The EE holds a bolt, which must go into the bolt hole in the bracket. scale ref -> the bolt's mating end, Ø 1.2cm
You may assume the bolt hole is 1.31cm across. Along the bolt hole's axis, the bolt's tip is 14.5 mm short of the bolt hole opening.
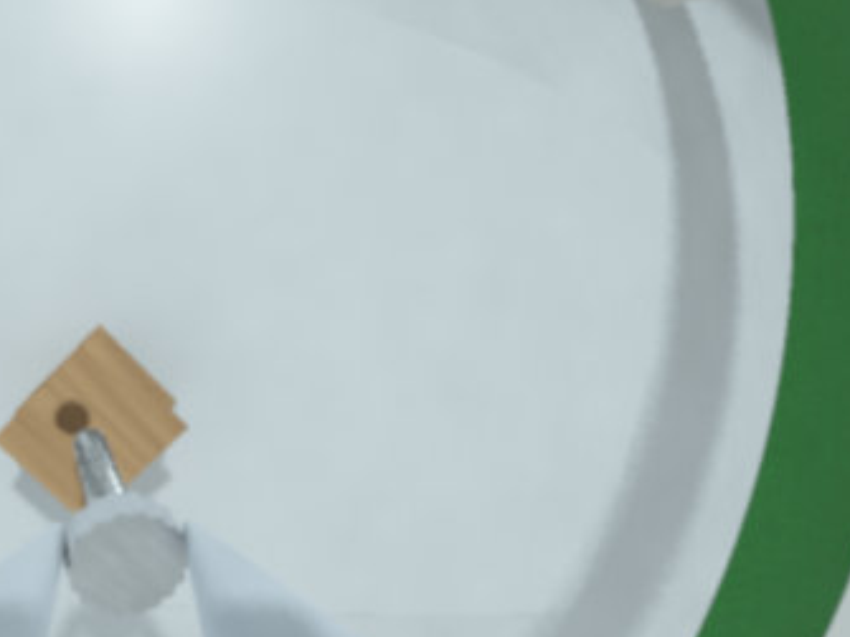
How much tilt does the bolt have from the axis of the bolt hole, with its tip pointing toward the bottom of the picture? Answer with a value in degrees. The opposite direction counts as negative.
-6

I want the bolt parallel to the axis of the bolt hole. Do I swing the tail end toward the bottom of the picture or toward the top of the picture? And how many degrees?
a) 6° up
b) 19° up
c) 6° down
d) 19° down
a

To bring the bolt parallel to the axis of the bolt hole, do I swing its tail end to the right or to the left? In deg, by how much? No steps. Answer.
left, 10°

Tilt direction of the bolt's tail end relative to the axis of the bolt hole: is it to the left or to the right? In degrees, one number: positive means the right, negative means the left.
10

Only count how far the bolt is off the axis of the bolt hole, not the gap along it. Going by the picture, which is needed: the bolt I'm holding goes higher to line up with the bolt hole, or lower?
higher
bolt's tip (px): (89, 443)
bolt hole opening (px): (71, 420)
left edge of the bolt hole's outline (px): (54, 420)
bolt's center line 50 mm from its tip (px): (111, 512)
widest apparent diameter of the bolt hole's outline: 35 px
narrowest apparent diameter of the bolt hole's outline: 34 px
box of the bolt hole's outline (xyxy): [54, 403, 89, 437]
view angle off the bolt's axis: 23°
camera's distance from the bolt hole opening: 21.0 cm
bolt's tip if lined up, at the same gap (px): (68, 430)
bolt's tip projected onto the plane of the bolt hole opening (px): (92, 432)
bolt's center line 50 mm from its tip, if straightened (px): (79, 496)
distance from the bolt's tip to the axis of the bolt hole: 9 mm
